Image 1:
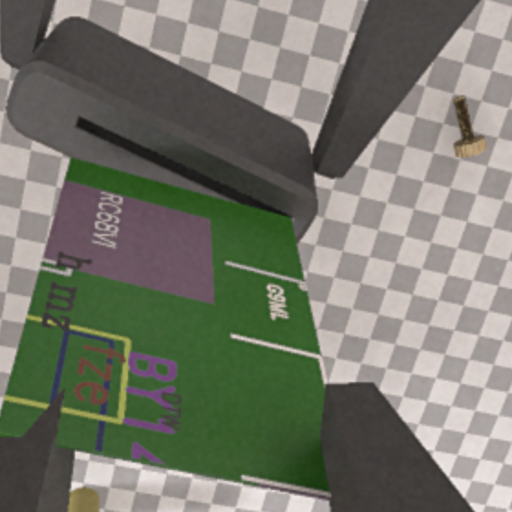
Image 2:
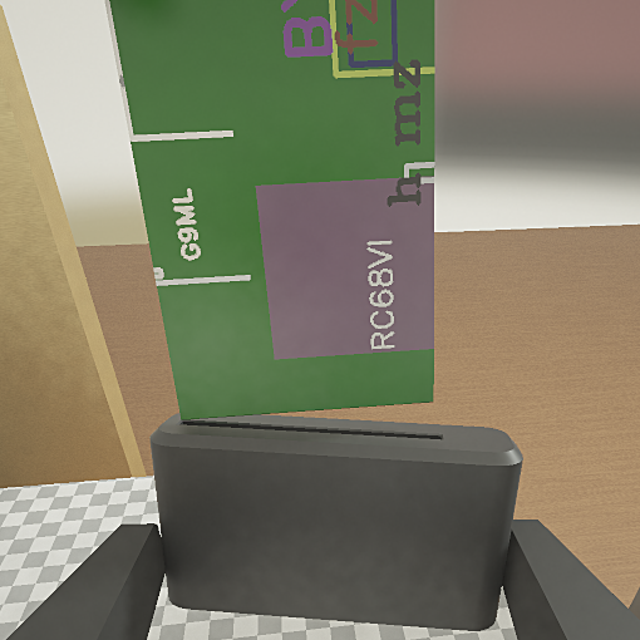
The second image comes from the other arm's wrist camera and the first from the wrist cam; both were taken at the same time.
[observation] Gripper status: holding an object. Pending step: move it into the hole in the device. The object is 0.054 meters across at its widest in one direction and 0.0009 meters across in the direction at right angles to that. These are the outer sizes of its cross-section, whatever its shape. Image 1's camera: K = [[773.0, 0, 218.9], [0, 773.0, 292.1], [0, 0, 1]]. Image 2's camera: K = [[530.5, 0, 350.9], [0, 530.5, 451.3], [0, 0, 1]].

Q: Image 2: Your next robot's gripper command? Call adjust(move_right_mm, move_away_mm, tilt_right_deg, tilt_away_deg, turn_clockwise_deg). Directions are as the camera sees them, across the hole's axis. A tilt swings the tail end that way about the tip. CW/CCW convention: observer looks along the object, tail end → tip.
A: adjust(0.1, -2.6, 5, -1, 8)
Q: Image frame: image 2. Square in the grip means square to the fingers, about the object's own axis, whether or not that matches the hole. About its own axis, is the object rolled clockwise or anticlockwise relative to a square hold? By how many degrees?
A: clockwise, 18.2°
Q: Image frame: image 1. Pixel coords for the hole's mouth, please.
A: [187, 173]
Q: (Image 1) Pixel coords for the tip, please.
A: [183, 189]
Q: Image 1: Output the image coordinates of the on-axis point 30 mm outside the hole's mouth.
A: [176, 235]
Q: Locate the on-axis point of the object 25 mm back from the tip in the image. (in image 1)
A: [183, 246]
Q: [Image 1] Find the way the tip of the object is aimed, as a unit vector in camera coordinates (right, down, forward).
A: [-0.04, -0.58, 0.81]
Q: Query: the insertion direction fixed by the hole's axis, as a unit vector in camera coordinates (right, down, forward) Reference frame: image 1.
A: [0.04, -0.55, 0.83]
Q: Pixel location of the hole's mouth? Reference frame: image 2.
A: [309, 429]
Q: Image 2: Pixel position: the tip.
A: [308, 410]
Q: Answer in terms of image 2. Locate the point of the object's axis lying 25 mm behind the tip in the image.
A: [297, 289]
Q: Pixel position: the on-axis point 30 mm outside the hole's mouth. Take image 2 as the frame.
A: [309, 281]
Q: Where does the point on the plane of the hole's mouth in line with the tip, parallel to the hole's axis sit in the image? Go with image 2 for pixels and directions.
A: [308, 425]
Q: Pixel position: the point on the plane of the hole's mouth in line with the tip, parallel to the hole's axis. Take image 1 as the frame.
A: [184, 183]
